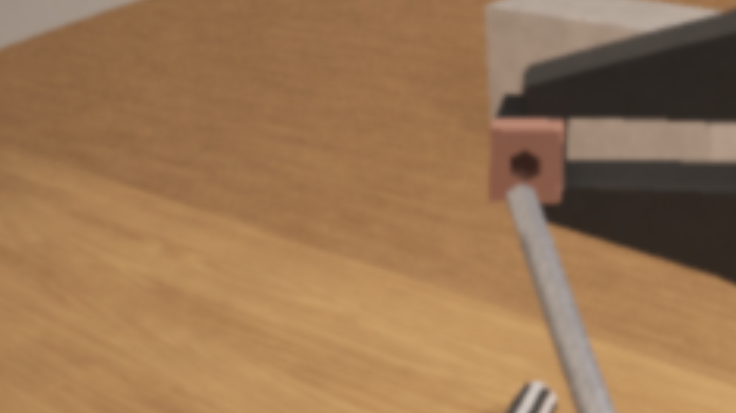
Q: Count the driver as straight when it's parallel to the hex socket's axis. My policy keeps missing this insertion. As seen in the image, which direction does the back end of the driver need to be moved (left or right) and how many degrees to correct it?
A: Left, 21.2 degrees
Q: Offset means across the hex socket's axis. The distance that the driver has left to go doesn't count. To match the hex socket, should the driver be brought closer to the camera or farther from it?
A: Closer
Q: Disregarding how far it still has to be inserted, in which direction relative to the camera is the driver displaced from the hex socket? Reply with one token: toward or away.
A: away
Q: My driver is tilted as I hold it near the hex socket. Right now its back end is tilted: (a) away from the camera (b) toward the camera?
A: a
